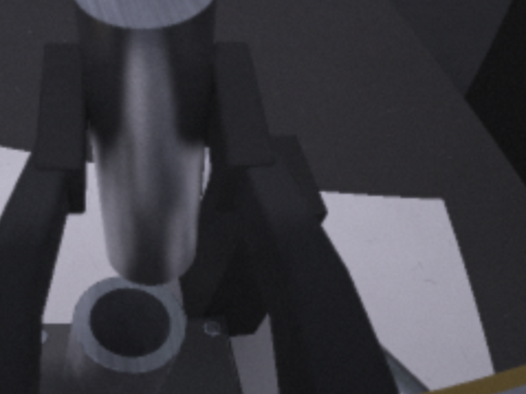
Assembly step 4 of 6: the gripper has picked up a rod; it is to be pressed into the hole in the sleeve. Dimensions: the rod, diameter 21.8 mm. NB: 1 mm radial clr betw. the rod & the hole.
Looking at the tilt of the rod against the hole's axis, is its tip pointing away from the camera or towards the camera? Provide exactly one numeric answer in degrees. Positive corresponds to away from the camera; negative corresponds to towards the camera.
8
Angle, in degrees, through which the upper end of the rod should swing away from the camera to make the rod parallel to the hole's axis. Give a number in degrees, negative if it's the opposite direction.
8
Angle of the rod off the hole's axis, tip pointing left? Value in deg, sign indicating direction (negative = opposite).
-8
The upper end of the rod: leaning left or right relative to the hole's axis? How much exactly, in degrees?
8° left
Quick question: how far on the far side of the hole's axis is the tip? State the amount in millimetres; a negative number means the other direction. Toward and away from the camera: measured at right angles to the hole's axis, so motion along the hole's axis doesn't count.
-0.7
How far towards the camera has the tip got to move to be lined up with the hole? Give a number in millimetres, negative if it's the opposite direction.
-0.7
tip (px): (151, 245)
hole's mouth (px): (130, 321)
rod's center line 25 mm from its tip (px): (150, 189)
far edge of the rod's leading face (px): (161, 209)
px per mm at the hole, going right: 3.5
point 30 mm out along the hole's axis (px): (147, 268)
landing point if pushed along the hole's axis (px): (127, 322)
